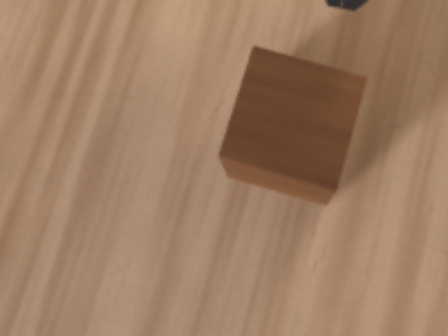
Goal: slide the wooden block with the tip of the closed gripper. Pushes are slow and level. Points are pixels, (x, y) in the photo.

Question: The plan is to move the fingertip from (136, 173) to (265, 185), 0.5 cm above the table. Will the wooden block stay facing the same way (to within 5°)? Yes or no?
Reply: No
